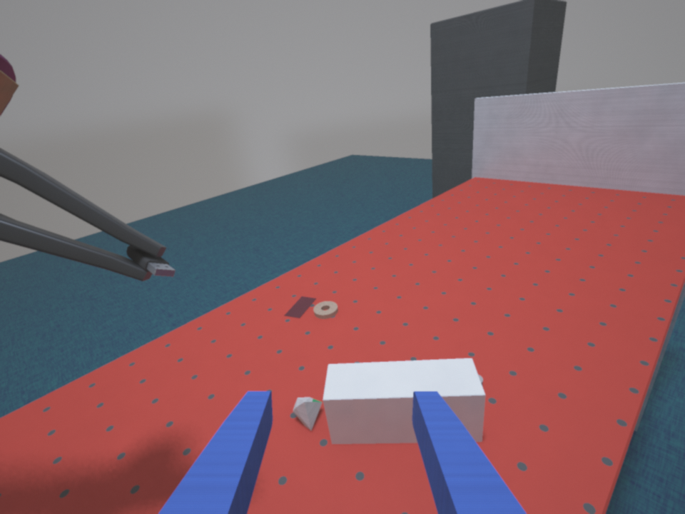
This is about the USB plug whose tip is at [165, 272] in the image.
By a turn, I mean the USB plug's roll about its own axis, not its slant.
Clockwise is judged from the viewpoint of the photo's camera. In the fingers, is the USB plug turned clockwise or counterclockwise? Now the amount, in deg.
Counterclockwise, 15°
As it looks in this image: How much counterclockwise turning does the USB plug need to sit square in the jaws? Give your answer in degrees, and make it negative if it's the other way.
-15
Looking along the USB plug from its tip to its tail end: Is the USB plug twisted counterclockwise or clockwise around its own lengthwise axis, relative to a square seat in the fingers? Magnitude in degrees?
Counterclockwise, 15°
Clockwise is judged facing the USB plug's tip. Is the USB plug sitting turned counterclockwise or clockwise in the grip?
Counterclockwise
